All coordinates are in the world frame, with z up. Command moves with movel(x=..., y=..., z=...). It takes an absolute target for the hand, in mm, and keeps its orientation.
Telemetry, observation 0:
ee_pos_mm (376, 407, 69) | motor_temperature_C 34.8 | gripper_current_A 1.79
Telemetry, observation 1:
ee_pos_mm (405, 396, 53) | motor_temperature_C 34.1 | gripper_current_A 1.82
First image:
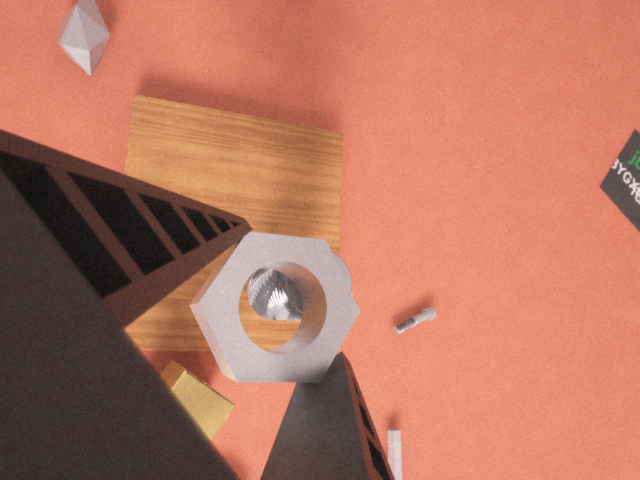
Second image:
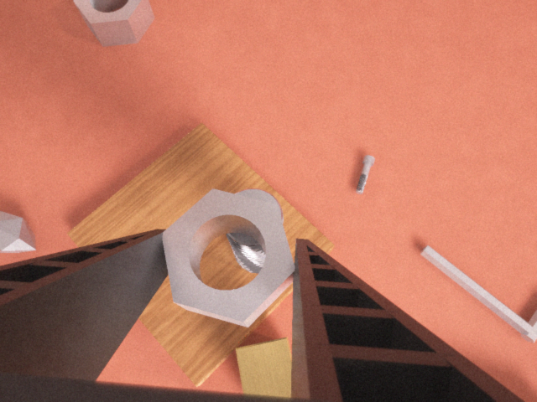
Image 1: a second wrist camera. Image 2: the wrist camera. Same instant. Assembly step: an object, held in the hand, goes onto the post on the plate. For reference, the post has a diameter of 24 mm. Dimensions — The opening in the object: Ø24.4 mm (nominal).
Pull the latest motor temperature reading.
34.1 C
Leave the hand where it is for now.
movel(x=405, y=396, z=53)
